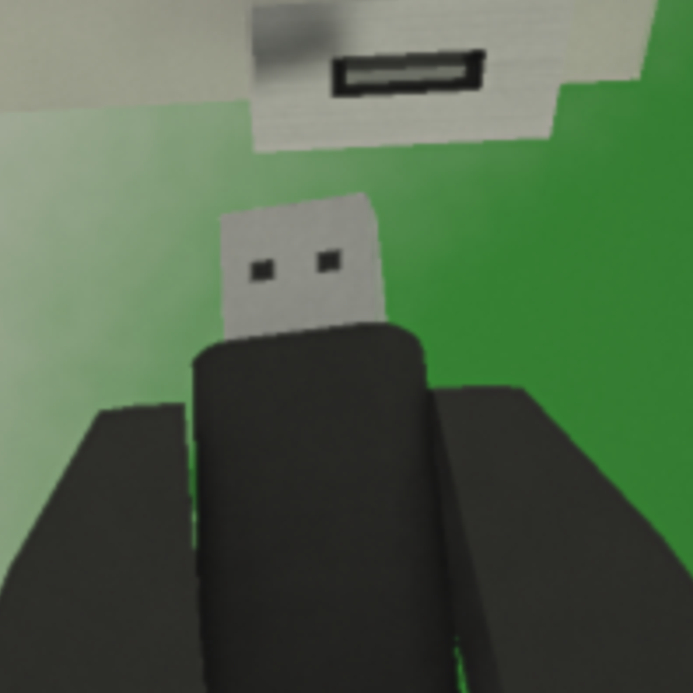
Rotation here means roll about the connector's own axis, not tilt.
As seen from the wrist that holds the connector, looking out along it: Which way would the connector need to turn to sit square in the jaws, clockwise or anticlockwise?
Clockwise

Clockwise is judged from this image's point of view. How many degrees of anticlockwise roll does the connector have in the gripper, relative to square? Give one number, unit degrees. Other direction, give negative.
15

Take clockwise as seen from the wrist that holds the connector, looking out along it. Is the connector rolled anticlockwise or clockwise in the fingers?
Anticlockwise

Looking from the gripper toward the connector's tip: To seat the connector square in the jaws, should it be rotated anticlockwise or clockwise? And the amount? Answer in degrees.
Clockwise, 15°
